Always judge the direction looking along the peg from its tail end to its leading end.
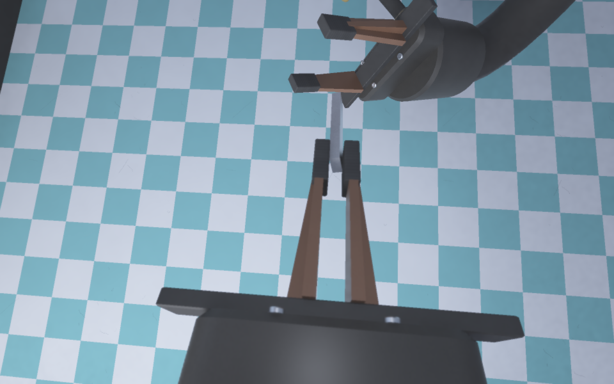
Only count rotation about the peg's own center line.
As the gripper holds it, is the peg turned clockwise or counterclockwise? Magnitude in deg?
counterclockwise, 13°

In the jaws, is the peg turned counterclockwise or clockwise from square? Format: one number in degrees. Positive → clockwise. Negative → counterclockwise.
-13
